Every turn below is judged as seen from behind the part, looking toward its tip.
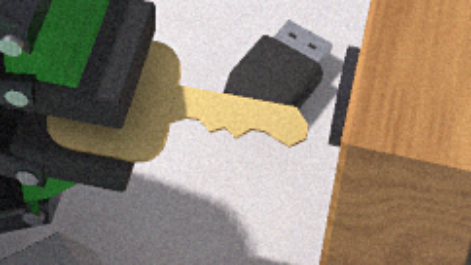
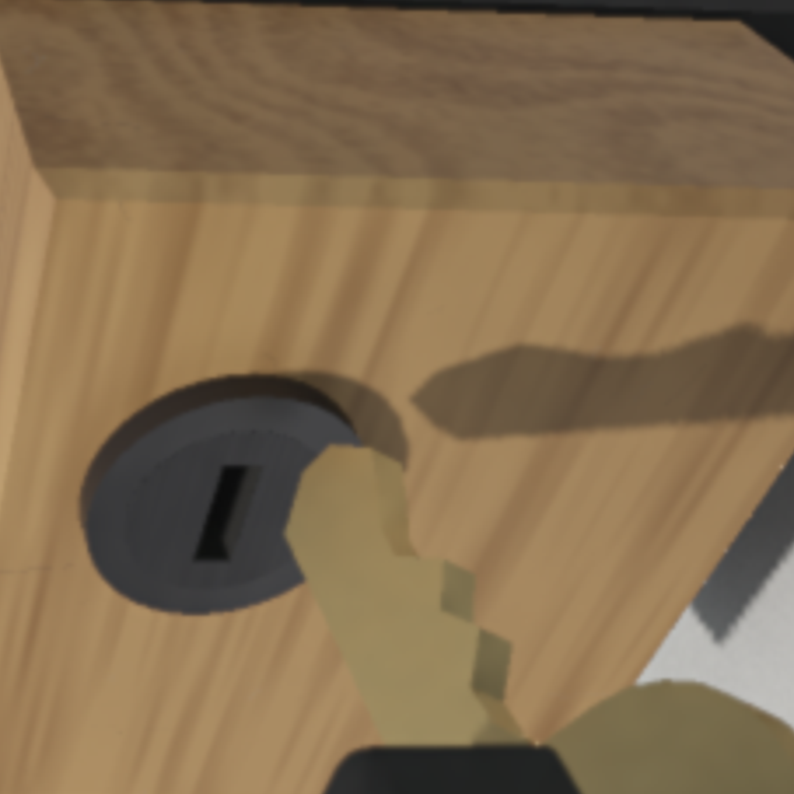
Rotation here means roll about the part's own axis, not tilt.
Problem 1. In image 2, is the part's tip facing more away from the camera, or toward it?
away
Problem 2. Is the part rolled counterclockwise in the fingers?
no
